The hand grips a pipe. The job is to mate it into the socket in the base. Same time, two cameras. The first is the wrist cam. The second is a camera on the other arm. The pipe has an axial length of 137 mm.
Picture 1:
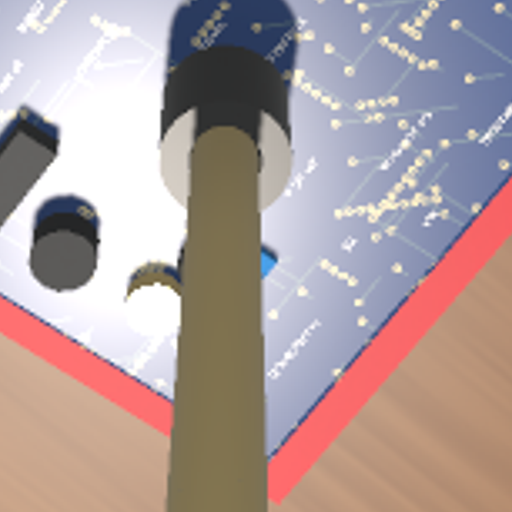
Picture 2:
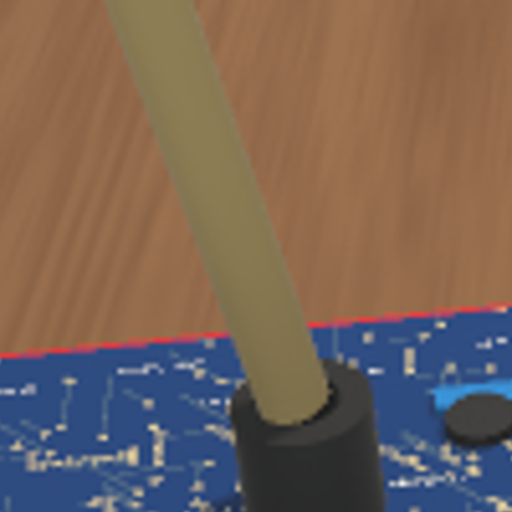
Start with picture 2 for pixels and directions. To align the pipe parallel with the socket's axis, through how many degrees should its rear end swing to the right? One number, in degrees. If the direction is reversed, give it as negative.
9

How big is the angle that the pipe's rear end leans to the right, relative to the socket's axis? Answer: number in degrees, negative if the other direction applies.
-9

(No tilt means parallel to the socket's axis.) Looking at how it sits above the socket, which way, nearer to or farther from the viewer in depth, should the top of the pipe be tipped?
Away from the viewer

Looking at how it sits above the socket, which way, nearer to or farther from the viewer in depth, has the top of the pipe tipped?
Toward the viewer
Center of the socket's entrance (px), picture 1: (225, 161)
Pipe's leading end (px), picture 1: (224, 158)
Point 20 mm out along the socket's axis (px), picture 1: (225, 274)
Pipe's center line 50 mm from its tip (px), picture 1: (219, 381)
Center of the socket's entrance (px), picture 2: (300, 400)
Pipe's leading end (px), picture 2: (293, 397)
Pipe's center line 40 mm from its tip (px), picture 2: (164, 44)
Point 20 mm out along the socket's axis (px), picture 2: (274, 213)
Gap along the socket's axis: 0.7 mm
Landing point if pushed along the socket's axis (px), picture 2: (294, 404)
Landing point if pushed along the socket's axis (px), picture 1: (224, 155)
